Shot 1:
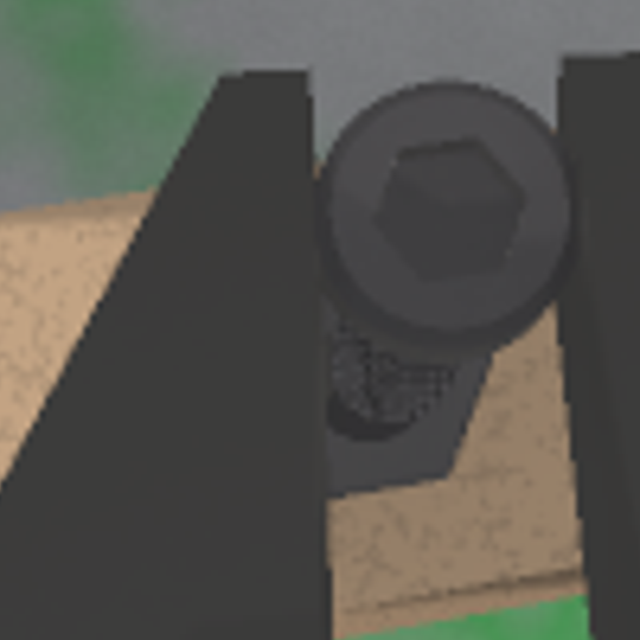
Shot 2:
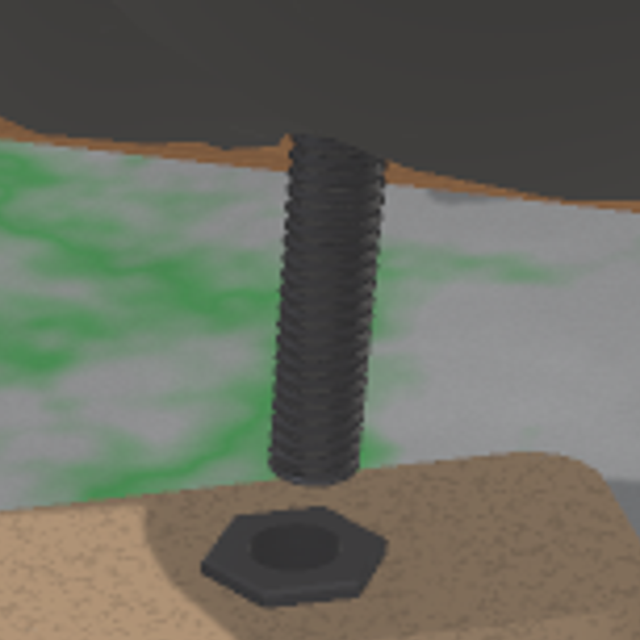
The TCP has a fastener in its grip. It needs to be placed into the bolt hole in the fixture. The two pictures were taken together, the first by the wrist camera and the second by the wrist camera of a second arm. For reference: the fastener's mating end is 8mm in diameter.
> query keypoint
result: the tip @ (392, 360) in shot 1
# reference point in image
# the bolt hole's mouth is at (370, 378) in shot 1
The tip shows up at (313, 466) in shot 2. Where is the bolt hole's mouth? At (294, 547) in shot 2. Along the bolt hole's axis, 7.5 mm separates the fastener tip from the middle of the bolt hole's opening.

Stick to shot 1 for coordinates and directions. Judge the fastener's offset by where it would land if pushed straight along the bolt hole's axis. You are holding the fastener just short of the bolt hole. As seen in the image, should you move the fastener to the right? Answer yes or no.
No
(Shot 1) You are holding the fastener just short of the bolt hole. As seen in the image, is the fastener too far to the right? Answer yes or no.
Yes
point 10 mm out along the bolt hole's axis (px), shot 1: (370, 357)
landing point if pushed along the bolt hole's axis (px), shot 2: (311, 545)
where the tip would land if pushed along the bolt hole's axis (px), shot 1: (392, 376)
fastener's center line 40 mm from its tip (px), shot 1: (437, 242)
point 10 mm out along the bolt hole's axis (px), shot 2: (297, 441)
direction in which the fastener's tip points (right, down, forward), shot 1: [-0.15, 0.32, 0.93]
